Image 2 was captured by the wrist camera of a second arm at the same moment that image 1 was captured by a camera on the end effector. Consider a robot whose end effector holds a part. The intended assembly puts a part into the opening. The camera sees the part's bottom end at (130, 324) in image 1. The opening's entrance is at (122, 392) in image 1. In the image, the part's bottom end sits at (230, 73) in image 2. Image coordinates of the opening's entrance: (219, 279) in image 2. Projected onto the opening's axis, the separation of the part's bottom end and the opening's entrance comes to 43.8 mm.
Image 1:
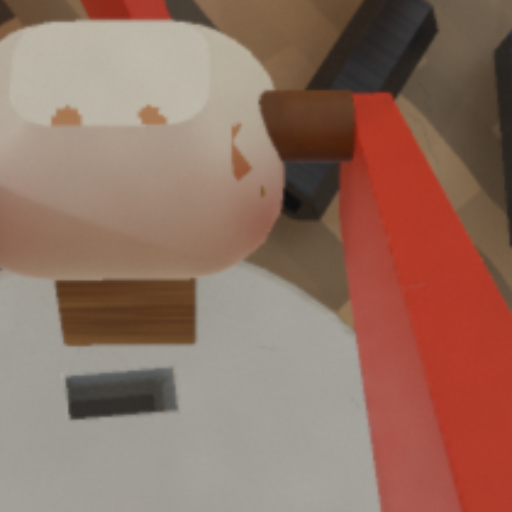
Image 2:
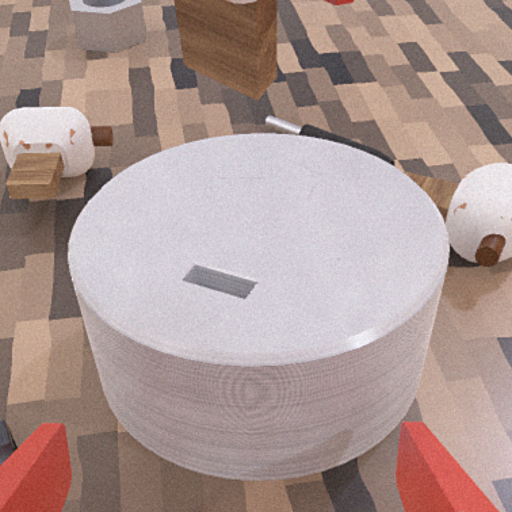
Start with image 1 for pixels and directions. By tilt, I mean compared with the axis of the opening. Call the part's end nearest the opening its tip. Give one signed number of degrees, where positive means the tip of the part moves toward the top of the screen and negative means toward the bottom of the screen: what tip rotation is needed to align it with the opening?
17

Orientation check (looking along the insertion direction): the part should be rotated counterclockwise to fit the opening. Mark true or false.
True

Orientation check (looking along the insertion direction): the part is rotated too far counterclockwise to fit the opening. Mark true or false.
False

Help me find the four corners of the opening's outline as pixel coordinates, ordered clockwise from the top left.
(65, 375), (173, 366), (178, 409), (69, 419)

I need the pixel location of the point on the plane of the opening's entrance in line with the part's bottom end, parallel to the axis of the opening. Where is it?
(90, 402)

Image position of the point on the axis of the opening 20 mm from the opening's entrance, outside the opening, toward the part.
(141, 360)

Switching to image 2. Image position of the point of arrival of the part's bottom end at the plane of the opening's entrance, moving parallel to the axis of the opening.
(240, 282)

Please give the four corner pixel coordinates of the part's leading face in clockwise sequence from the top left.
(204, 46), (274, 79), (257, 100), (186, 66)

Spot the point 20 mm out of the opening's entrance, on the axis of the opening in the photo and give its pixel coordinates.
(213, 197)

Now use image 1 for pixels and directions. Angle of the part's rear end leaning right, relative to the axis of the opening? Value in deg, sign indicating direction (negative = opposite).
-10

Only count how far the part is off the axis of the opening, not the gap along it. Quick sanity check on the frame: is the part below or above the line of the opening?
Below

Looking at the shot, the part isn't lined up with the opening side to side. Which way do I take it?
Right

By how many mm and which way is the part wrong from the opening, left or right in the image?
4 mm left

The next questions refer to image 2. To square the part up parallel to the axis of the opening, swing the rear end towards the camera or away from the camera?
away
